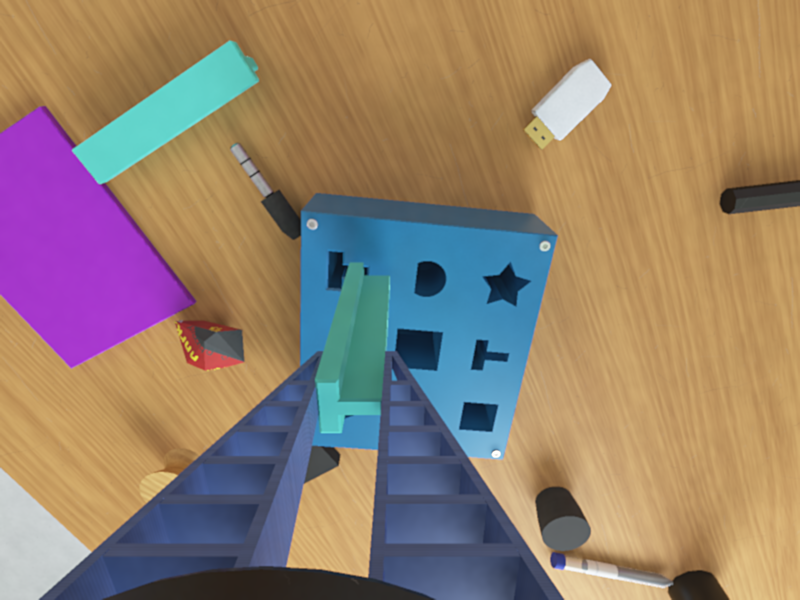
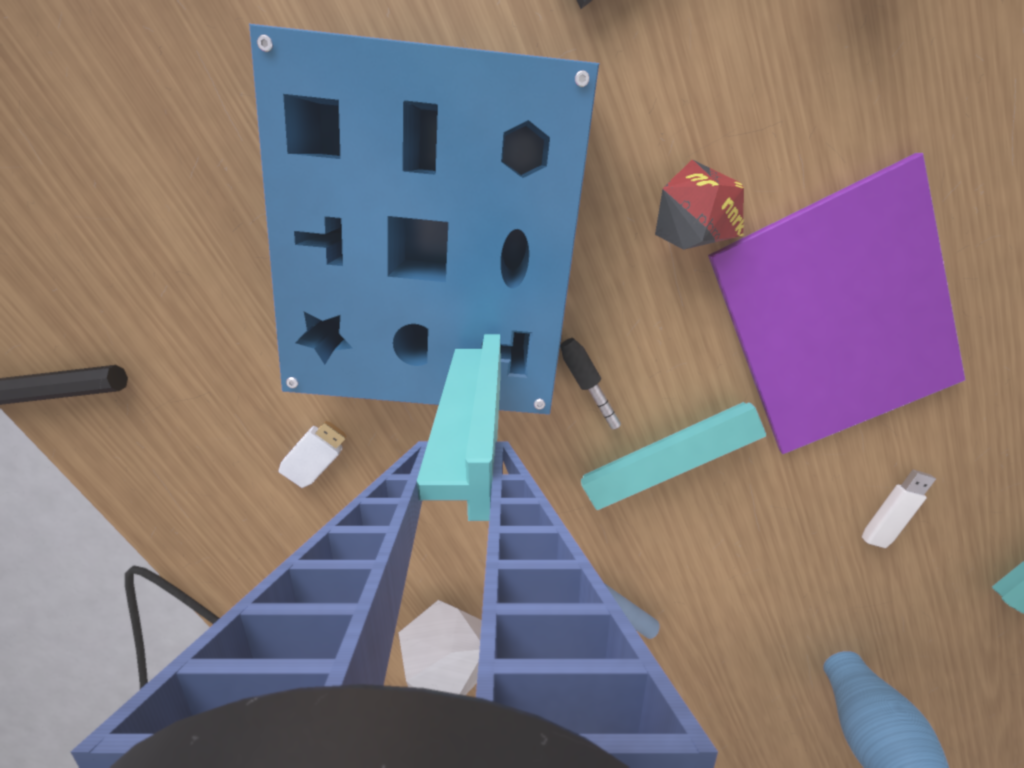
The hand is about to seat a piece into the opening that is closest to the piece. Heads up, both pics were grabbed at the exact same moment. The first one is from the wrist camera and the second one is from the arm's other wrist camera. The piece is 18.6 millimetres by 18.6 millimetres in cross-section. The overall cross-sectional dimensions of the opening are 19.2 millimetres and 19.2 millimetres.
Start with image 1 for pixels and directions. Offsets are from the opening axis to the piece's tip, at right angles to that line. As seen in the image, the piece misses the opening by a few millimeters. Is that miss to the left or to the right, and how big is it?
To the right, 12 mm
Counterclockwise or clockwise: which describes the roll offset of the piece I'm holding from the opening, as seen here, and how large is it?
Counterclockwise, 6°.
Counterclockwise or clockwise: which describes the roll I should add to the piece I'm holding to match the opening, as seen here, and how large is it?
Clockwise, 6°.
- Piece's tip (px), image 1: (370, 280)
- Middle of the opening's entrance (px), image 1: (347, 272)
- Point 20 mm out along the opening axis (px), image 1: (342, 288)
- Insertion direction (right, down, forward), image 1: [0.00, -0.41, 0.91]
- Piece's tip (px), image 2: (478, 355)
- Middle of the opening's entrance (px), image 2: (505, 353)
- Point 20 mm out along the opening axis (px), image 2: (505, 370)
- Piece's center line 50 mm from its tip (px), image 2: (469, 407)
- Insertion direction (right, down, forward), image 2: [0.00, -0.40, 0.92]
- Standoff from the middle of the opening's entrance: 7 mm
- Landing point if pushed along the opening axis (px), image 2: (478, 349)
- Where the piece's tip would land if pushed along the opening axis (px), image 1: (371, 275)
